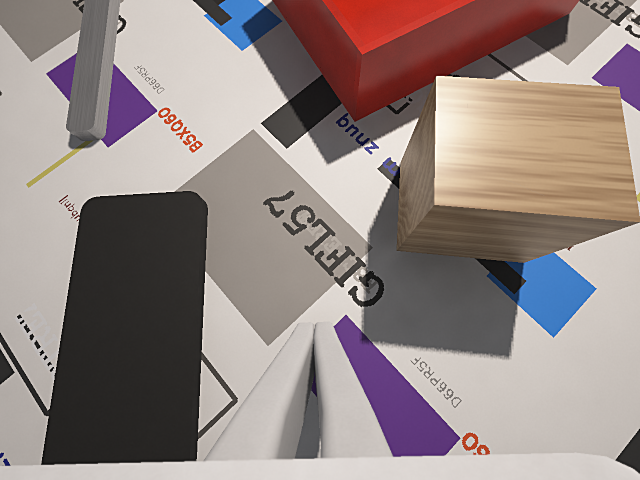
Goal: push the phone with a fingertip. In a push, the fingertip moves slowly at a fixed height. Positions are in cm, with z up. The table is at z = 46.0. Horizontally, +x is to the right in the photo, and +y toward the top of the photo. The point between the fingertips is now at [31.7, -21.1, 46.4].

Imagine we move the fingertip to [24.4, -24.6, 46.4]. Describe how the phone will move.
It slides, and turns clockwise by about 20° (seen from above).

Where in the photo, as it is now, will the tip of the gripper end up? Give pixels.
[158, 420]

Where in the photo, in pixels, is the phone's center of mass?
[134, 324]

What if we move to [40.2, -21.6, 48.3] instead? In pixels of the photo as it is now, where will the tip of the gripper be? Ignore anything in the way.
[515, 356]

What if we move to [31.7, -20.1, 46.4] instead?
[315, 321]

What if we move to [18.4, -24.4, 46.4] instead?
[33, 415]
